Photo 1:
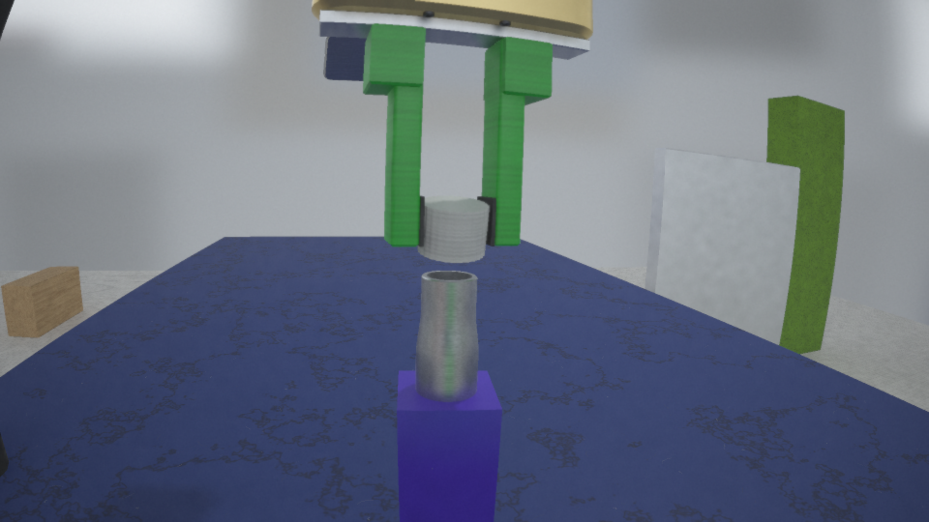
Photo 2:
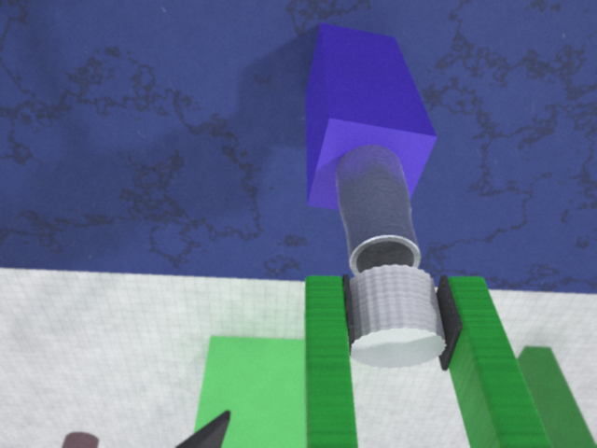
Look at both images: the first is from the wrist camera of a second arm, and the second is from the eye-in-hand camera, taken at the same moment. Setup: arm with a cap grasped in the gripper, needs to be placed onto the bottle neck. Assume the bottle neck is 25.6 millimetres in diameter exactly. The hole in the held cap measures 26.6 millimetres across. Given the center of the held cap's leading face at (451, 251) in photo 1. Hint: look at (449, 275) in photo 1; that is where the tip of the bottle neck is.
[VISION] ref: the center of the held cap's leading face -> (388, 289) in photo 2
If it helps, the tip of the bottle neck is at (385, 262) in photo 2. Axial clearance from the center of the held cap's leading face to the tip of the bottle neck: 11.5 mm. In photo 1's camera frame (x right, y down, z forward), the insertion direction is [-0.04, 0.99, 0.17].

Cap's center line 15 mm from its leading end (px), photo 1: (453, 219)
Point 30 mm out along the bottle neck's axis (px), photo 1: (451, 210)
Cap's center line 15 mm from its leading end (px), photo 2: (394, 328)
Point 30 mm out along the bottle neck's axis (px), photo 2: (397, 330)
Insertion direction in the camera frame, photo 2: [0.00, -0.65, 0.76]
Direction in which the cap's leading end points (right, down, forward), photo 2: [0.01, -0.78, 0.63]
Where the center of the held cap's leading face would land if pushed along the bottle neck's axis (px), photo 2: (384, 265)
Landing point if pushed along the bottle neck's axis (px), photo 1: (450, 276)
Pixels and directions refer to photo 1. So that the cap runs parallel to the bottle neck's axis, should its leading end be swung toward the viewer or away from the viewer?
Toward
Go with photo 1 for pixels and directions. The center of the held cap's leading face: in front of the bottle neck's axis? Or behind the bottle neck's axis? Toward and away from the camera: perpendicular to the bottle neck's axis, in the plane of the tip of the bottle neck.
In front
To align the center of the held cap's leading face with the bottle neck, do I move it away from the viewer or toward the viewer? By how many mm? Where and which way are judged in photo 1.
1.5 mm away
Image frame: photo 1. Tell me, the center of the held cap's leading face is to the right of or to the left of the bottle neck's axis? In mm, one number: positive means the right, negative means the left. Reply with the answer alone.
0.4
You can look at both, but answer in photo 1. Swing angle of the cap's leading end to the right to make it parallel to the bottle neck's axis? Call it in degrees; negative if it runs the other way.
3
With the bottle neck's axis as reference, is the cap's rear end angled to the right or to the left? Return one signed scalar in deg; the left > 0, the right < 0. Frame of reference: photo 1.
-3
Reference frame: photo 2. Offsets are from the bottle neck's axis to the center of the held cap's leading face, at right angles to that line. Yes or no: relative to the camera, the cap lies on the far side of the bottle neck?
Yes
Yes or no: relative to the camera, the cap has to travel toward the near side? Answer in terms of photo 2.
Yes
